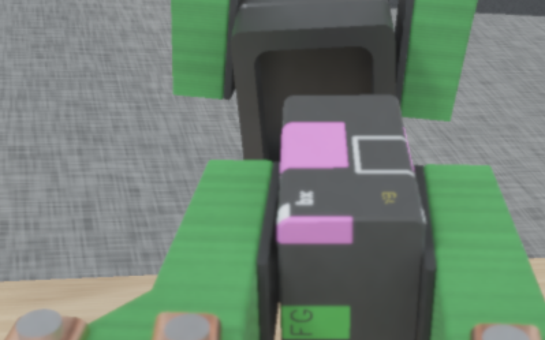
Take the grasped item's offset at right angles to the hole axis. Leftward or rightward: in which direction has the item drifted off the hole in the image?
Rightward
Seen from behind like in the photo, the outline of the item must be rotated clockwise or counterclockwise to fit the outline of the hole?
counterclockwise
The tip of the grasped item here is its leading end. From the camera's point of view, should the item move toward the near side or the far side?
Toward the far side.
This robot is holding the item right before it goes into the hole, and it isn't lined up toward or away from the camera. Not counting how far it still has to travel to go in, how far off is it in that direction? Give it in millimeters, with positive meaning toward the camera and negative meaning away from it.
+1.0 mm
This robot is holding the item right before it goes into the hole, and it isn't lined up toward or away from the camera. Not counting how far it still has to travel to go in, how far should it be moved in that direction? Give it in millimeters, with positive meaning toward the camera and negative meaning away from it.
-1.0 mm
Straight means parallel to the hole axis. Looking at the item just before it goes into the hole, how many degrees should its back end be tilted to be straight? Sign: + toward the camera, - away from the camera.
-2°
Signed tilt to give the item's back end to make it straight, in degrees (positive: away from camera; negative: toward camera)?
+2°
